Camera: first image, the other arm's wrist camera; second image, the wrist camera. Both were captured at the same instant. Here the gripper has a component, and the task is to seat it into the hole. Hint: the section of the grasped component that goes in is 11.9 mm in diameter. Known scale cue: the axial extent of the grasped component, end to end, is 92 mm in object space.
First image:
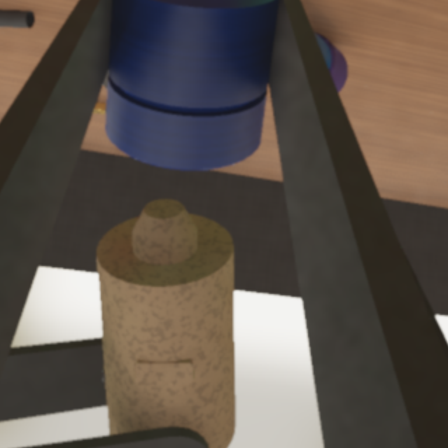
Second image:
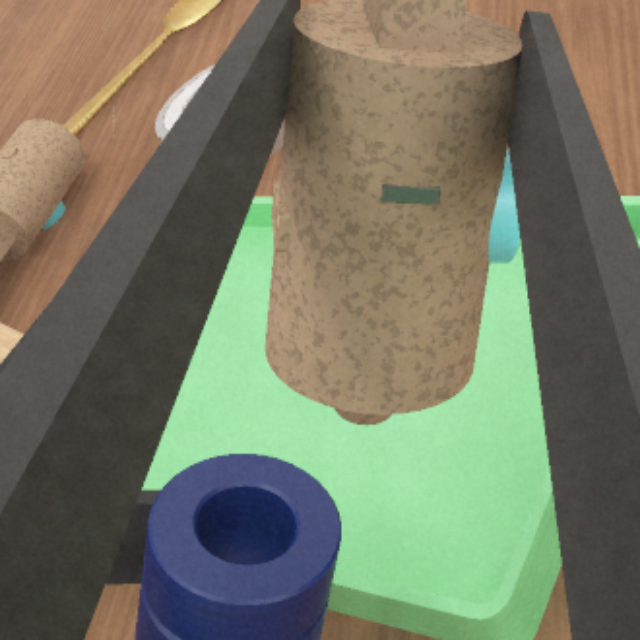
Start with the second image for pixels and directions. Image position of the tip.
(363, 407)
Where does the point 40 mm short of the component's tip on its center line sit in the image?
(400, 100)
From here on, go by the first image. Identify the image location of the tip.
(163, 208)
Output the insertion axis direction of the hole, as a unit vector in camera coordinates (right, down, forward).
[0.10, -0.93, -0.35]
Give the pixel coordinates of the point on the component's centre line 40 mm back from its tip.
(171, 390)
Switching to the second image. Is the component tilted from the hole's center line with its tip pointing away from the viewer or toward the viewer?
toward
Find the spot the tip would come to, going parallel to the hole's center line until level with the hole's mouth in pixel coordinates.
(336, 537)
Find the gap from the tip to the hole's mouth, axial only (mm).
22 mm
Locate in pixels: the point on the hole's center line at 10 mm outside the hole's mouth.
(256, 462)
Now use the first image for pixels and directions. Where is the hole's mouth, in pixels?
(183, 132)
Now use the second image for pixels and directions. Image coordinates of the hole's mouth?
(247, 521)
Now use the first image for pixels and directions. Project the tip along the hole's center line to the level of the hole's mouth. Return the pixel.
(173, 100)
